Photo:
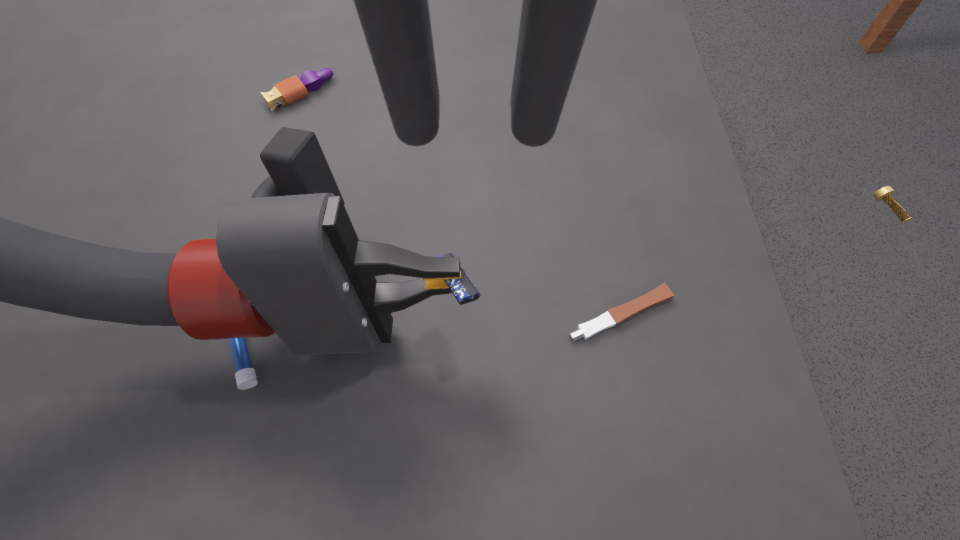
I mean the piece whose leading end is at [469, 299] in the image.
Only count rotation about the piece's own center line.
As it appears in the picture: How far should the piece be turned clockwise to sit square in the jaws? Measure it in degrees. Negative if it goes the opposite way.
-15

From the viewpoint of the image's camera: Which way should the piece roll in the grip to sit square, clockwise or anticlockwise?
Anticlockwise

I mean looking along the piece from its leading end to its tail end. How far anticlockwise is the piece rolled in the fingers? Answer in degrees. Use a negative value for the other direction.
-15
